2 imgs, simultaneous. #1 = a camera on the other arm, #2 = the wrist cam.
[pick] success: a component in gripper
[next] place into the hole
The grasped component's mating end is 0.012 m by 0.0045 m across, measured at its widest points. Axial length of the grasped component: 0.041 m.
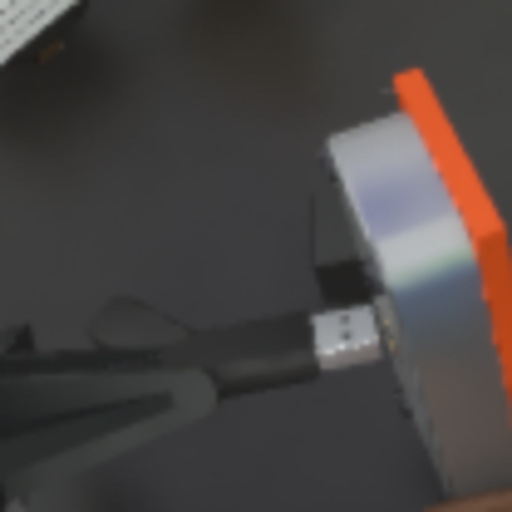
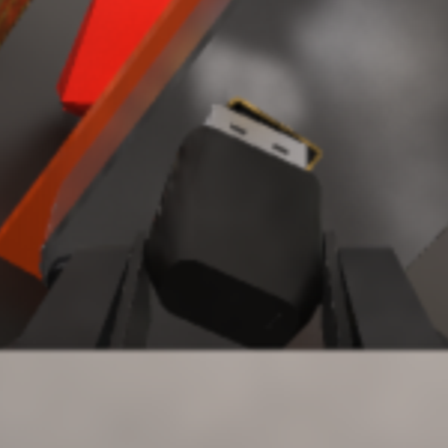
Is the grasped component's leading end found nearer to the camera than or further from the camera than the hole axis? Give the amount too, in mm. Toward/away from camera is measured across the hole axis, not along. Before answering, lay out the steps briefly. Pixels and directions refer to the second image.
The second image: leading end at [253, 139], hole at [266, 141]
The first image: leading end at [377, 331], hole at [389, 335]
Let g be the gap along the axis, d the offset away from the second image's camera, and s the offset to the right in the second image
s ≈ -1.6 mm
In the second image it looks -0.2 mm out along the axis: 0.48 g + 0.88 d + 0.01 s = -0.2
In the first image it looks 1.9 mm out along the axis: 1.0 g + 0.01 d - 0.05 s = 1.9
Solving: g = 1.8 mm, d = -1.2 mm
So: nearer, 1.2 mm

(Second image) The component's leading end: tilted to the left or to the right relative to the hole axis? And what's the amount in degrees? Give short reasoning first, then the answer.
Leading end at [253, 139]
30 mm back along its center line: [237, 247]
If it were straight, that would be at [257, 294]
The difference has a component of 18.3 px to the left
At about 10.78 px/mm, that's 18.3 / 10.78 = 1.7 mm
Its back end leans asin(1.7 / 30) = 3° that way, so its leading end points to the right
So: right, 3 degrees

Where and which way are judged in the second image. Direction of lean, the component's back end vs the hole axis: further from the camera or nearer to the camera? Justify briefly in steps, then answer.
If it were straight, the component would be seen about 29° from end-on
It's seen about 20° from end-on
Its back end leans 29 - 20 = 9° nearer to the camera, so its leading end points further from the camera
So: nearer

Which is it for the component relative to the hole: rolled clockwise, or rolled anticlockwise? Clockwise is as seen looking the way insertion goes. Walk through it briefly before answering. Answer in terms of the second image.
Across its leading end, its midline runs from [207, 118] to [298, 160]
Matched to the hole, that would run from [212, 110] to [293, 168]
So it's rolled about 11° anticlockwise
So: anticlockwise

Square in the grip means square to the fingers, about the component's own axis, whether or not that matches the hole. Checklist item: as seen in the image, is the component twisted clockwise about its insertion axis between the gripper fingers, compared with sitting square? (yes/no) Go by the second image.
Yes

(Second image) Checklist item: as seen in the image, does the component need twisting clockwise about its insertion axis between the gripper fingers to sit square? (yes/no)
No

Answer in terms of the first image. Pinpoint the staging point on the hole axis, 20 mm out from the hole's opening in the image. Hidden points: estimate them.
[291, 373]

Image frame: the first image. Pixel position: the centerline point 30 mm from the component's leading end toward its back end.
[223, 361]

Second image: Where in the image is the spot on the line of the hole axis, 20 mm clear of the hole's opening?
[271, 233]

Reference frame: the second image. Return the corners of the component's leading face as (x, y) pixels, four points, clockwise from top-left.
[215, 102], [306, 144], [290, 176], [199, 134]

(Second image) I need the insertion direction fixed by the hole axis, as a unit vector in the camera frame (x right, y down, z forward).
[-0.01, -0.45, 0.89]

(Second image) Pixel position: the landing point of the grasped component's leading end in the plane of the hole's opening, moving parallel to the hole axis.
[252, 132]

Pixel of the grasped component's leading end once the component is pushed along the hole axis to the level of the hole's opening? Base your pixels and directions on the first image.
[386, 328]

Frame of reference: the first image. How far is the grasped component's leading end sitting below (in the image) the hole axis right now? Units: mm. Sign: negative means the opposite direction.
-1.5

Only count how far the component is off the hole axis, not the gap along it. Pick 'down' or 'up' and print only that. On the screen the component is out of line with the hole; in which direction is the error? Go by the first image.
up
